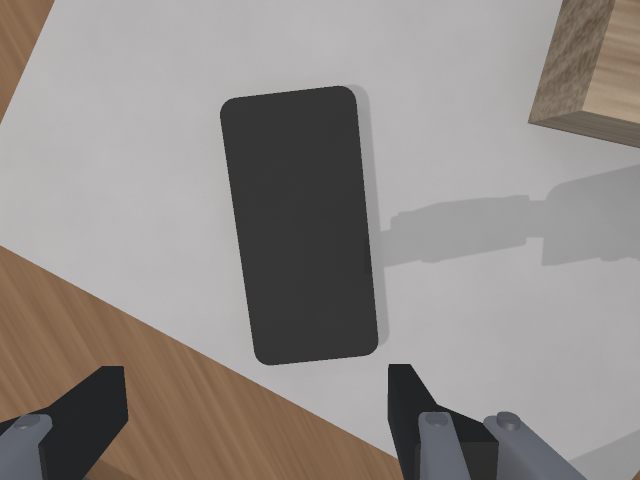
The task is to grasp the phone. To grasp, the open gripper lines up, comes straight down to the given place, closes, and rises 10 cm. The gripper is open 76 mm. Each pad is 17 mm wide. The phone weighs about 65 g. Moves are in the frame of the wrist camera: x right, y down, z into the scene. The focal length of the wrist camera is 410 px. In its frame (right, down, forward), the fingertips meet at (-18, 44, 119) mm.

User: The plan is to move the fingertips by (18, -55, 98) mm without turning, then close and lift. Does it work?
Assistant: No

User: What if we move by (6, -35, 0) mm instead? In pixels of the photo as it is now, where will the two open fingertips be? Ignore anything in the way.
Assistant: (145, 273) and (406, 271)

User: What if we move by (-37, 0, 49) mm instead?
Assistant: (92, 349) and (277, 347)

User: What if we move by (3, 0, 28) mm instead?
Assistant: (170, 364) and (382, 363)
